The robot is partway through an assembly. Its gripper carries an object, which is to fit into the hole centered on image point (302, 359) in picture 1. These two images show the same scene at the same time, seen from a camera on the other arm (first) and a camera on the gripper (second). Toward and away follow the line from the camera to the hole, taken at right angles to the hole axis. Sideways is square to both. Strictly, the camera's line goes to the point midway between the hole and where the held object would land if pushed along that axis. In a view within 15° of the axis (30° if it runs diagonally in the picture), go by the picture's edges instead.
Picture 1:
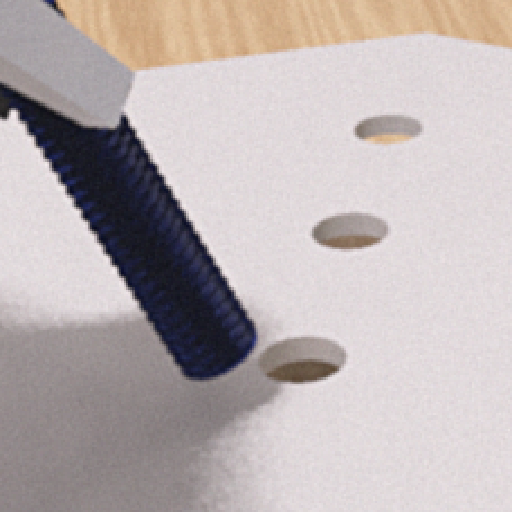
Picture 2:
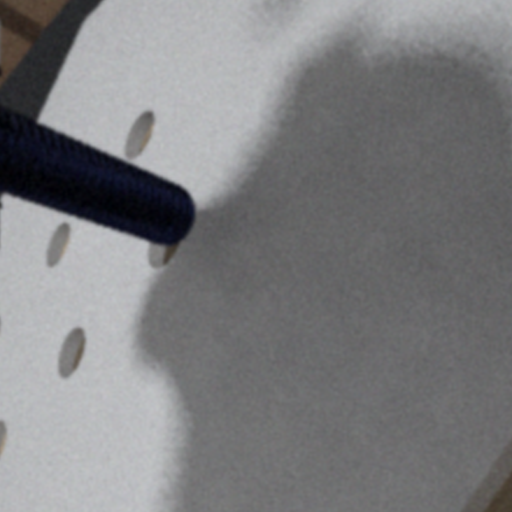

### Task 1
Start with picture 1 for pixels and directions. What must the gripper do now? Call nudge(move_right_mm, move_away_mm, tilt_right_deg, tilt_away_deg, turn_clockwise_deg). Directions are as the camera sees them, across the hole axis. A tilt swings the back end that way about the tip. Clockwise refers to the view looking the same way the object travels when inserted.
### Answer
nudge(11.0, 8.0, 22, 1, 0)
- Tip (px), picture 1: x=221, y=353
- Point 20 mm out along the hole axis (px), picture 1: x=292, y=234
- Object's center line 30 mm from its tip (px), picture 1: x=111, y=178
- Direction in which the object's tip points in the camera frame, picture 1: [0.40, 0.77, 0.50]
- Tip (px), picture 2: x=172, y=216
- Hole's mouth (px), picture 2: x=164, y=240
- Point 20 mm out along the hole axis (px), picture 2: x=77, y=198
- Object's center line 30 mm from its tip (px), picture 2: x=47, y=168
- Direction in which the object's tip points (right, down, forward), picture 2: [0.46, 0.01, 0.89]
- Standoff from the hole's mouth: 7 mm
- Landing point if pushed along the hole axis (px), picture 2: x=202, y=232
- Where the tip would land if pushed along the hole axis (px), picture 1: x=226, y=398
